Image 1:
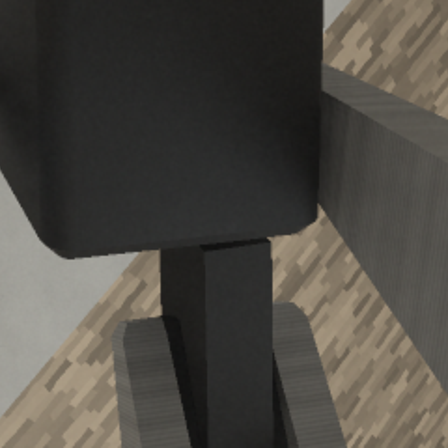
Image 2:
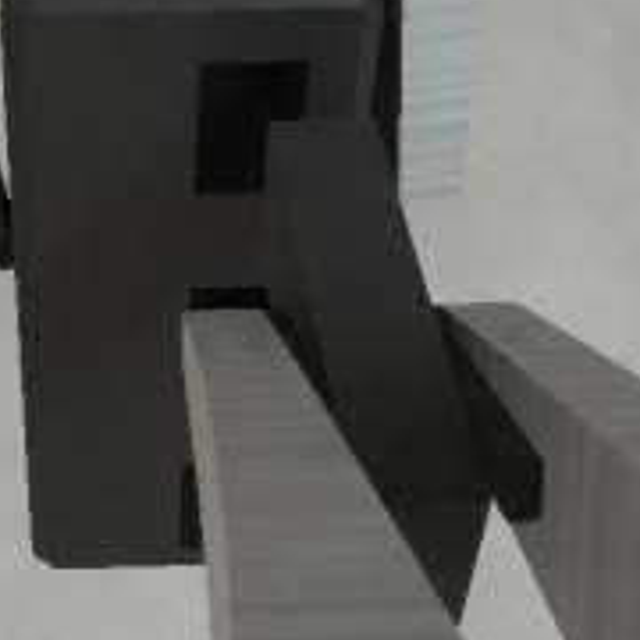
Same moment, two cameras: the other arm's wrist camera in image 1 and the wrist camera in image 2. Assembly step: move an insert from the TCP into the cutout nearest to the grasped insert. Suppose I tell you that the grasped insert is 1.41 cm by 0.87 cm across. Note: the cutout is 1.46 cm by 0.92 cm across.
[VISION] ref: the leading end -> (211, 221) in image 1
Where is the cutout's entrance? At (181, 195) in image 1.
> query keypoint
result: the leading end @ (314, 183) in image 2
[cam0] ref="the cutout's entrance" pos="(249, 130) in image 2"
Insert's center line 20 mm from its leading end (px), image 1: (214, 363)
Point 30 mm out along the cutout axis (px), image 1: (180, 415)
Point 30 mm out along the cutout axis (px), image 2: (293, 394)
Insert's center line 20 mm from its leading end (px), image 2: (358, 359)
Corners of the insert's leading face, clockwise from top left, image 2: (269, 121), (374, 116), (356, 241), (258, 246)
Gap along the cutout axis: 0.5 cm
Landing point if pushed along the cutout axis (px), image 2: (307, 146)
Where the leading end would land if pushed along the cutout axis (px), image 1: (211, 185)
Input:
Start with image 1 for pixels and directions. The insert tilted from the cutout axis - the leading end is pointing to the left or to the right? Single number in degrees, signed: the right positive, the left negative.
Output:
-1
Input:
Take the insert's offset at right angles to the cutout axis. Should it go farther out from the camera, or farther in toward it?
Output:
Farther in toward the camera, 4 mm.
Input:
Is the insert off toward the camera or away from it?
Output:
away
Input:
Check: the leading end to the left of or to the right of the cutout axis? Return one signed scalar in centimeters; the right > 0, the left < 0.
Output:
0.4
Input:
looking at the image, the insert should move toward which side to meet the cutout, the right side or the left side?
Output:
the left side
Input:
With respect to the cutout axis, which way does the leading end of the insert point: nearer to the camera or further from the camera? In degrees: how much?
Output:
1 deg nearer
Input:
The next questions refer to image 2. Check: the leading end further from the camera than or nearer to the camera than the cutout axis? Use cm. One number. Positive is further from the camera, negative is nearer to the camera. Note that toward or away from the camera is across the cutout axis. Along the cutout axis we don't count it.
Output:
0.3
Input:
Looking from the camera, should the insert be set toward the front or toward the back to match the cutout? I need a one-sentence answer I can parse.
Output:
It should be set toward the front.
